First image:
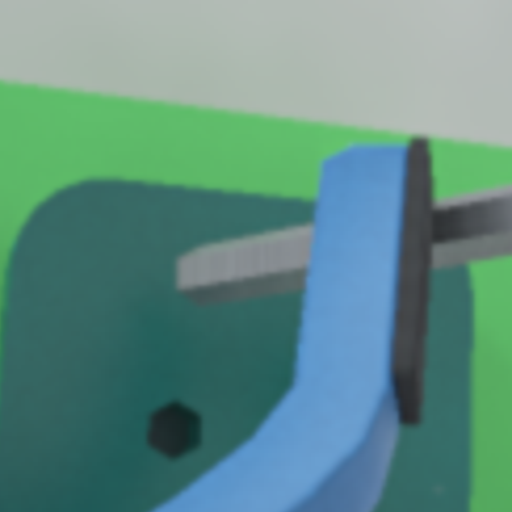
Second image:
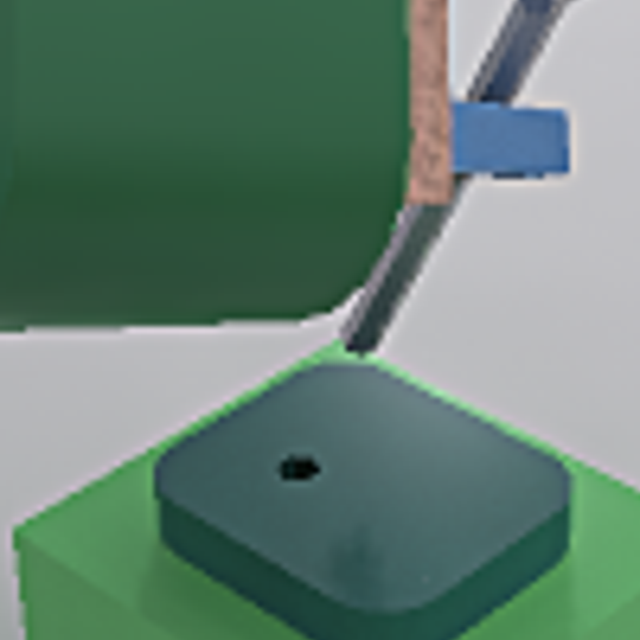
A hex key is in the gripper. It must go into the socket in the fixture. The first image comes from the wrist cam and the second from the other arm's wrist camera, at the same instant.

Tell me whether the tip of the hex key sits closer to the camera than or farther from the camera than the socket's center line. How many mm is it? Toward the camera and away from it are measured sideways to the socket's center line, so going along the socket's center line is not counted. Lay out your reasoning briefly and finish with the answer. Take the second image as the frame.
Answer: Tip at (357, 341), socket at (298, 468)
Gap along the axis ≈ 11.1 mm
Pushed straight in, it lands at (359, 422)
Its miss has a component of 44.1 px farther from the camera
Scale that way ≈ 5.17 px/mm
Offset = 44.1 / 5.17 = 8.5 mm
Answer: 8.5 mm farther
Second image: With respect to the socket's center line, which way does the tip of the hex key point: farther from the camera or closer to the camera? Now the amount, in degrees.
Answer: 20 deg farther
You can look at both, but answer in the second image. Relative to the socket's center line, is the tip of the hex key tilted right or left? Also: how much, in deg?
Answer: 19 deg left
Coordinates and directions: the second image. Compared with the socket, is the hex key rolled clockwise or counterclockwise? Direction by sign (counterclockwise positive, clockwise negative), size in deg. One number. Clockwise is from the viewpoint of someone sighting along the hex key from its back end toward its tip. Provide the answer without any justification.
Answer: +3
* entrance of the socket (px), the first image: (174, 430)
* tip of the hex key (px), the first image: (196, 277)
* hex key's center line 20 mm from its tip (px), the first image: (383, 243)
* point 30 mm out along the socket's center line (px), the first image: (264, 398)
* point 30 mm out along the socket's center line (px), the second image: (290, 238)
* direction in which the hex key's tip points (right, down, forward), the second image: [-0.22, 0.63, 0.75]
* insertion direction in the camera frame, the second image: [0.09, 0.87, 0.49]
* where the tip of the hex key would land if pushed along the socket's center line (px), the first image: (169, 298)
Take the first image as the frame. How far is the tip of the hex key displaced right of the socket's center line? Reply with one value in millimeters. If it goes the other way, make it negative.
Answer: -1.1
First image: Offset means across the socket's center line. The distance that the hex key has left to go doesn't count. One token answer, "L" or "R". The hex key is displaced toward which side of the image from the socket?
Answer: L
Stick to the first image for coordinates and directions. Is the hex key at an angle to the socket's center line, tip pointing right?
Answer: no
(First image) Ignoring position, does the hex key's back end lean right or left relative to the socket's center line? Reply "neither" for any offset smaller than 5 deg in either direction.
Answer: right
